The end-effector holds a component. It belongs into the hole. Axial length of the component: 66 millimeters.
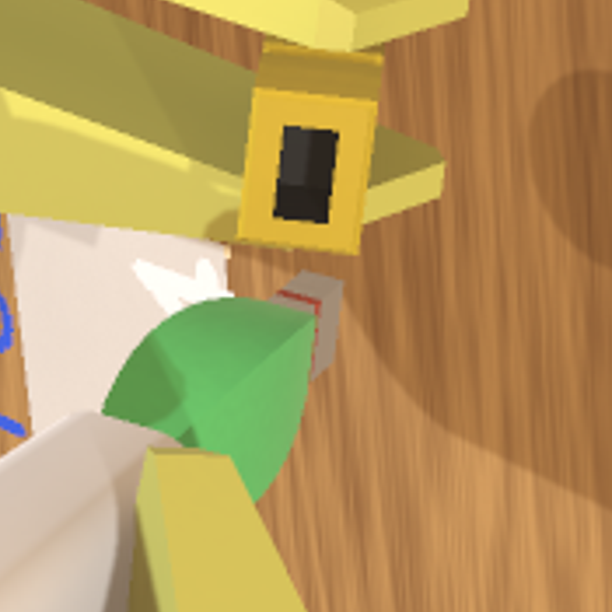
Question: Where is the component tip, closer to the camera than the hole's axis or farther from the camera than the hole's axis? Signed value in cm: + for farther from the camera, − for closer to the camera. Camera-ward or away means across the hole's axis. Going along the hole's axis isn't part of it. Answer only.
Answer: 0.69
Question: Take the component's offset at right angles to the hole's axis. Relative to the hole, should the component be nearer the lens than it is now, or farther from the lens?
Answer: Nearer
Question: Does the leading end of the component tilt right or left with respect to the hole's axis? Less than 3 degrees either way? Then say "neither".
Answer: Right
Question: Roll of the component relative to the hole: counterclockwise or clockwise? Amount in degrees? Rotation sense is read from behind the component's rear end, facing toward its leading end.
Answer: 0.0 degrees
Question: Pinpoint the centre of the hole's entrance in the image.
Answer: (305, 174)
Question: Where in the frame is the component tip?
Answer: (319, 314)
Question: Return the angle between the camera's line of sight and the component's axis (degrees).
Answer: 30.8 degrees
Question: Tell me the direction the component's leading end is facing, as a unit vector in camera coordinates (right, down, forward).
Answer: [0.58, -0.32, 0.74]
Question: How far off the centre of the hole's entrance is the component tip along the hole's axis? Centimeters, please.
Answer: 0.30 cm
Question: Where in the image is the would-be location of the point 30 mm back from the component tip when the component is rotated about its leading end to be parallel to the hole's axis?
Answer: (282, 580)
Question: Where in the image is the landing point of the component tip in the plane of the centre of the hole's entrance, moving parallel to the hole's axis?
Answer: (322, 292)
